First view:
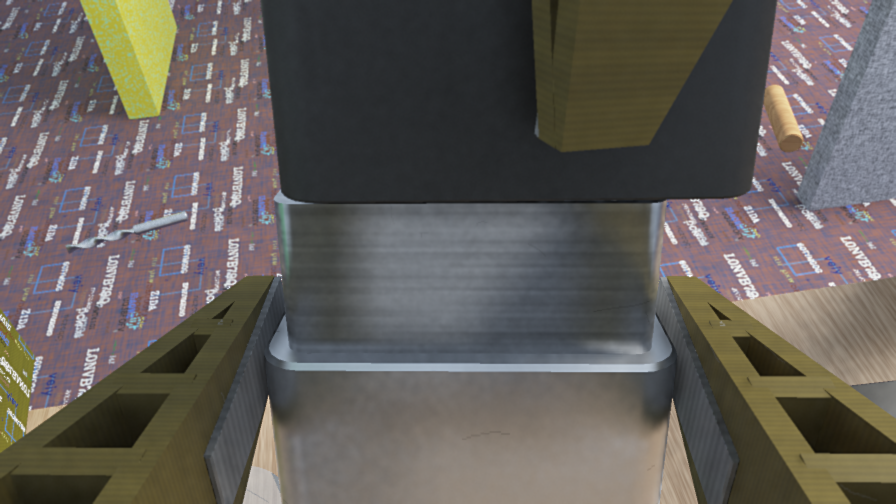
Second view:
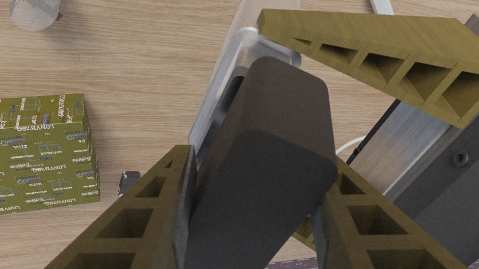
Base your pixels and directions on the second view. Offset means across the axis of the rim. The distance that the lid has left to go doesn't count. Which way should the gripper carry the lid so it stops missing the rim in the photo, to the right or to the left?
It should carry it to the left.
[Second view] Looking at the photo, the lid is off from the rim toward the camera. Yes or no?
Yes
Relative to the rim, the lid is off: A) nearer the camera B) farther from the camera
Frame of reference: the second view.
A
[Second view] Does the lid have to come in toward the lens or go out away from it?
out
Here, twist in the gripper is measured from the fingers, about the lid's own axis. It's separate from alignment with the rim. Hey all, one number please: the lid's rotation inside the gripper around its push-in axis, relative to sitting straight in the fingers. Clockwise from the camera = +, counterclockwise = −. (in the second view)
25°
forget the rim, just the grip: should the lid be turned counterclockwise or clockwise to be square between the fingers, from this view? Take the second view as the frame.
counterclockwise
